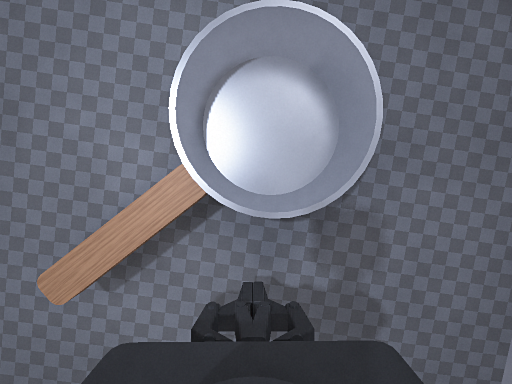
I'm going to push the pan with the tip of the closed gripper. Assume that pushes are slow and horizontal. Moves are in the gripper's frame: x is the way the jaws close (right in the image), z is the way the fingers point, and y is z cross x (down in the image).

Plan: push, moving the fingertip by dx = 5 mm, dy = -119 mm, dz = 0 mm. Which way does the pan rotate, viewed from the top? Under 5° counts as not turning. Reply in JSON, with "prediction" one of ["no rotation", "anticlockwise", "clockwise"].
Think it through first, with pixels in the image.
The push goes from (252, 290) to (262, 103).
In the image, it goes mostly up.
The center of mass is at (260, 133).
The push's line passes through the center of mass.
Pushing up, through the center of mass, slides it with almost no turn.
Answer: {"prediction": "no rotation"}
